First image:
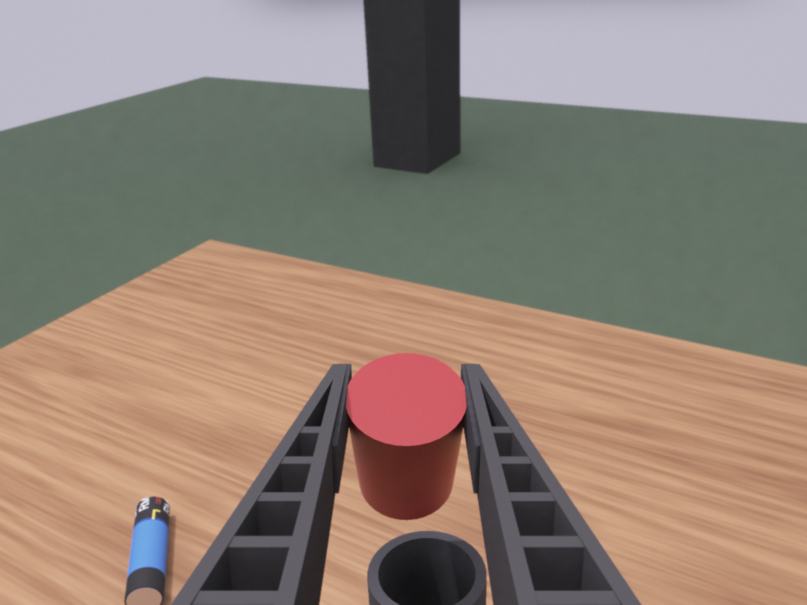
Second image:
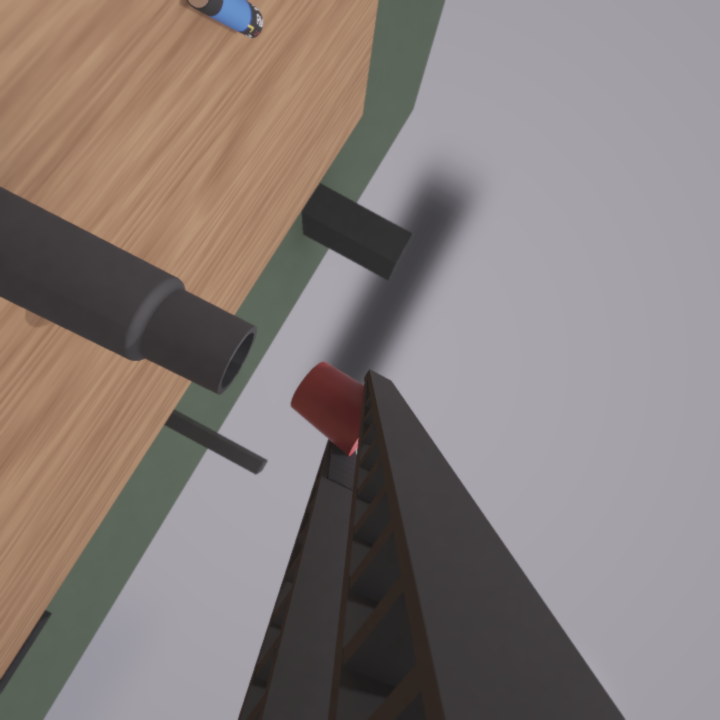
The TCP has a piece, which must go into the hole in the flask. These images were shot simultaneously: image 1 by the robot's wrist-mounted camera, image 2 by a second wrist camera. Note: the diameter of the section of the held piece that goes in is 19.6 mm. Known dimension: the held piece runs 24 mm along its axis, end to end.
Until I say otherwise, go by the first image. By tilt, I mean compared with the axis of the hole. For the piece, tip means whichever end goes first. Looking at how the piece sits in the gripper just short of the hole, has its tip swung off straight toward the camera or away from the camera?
Its tip has swung 18° away from the camera.

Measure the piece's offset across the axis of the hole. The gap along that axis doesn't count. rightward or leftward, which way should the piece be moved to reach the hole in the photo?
rightward

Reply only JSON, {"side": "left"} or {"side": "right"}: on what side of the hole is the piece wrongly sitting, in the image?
{"side": "left"}

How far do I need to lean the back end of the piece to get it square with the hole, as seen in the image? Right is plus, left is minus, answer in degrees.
-2°
